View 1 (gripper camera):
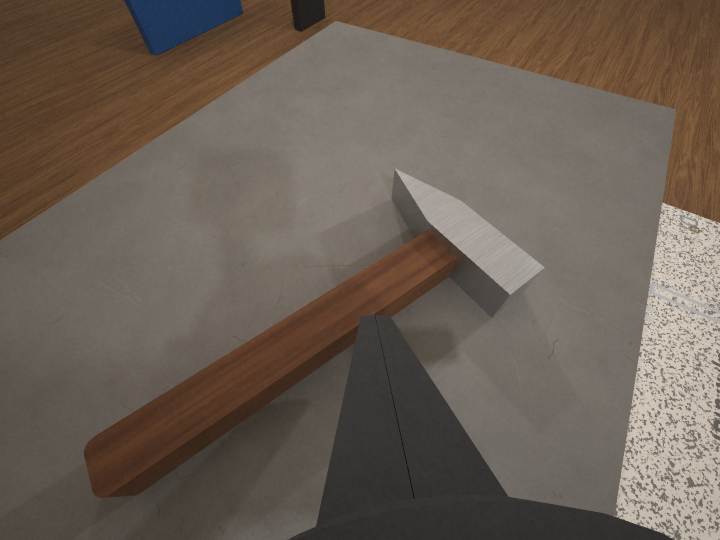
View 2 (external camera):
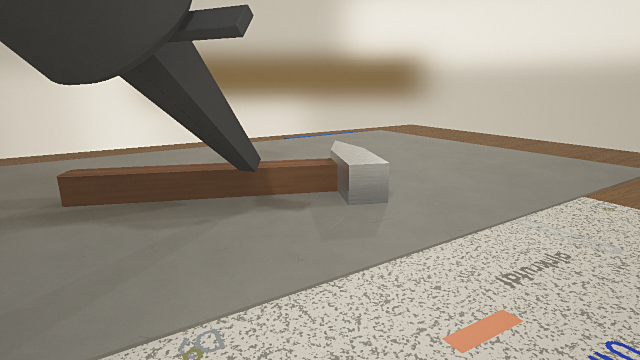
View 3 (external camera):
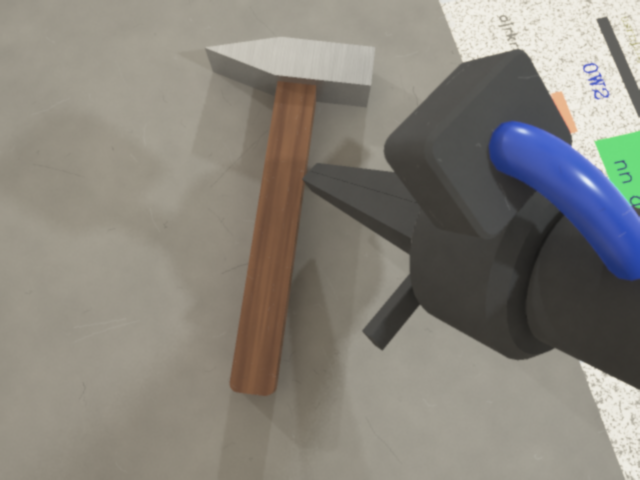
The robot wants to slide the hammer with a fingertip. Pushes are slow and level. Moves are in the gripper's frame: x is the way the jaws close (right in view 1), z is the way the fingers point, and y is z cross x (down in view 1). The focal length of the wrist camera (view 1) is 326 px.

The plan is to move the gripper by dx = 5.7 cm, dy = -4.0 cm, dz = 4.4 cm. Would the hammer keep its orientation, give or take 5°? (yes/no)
yes

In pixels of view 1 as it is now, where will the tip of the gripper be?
(462, 229)
